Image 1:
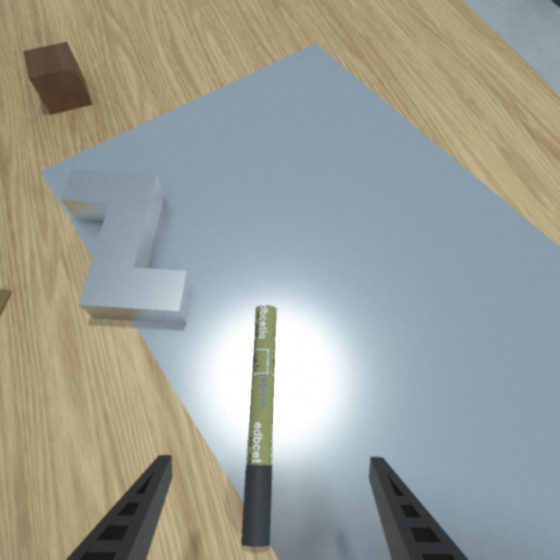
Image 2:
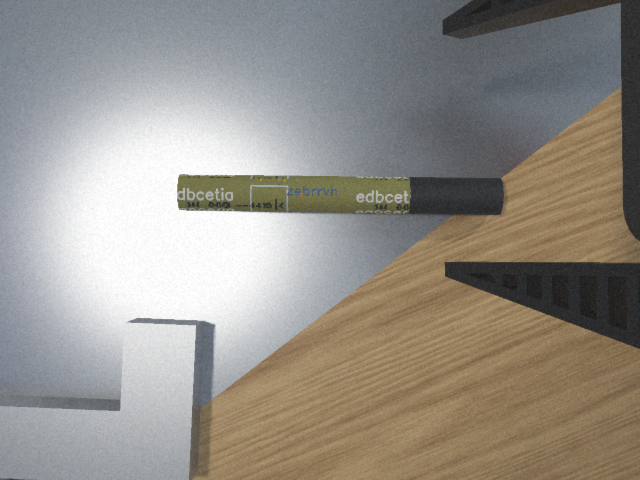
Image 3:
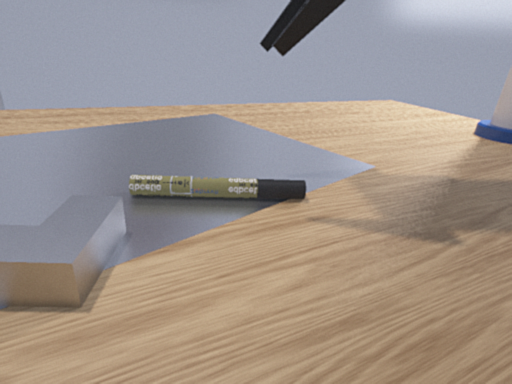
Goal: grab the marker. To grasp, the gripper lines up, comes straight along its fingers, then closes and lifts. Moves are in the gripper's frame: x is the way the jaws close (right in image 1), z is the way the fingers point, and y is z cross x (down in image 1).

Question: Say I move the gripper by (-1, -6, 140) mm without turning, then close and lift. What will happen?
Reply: It's held firmly, and lifts cleanly.

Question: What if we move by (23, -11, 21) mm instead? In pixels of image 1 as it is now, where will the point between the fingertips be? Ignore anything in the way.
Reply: (328, 406)

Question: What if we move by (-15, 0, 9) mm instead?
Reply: (231, 450)
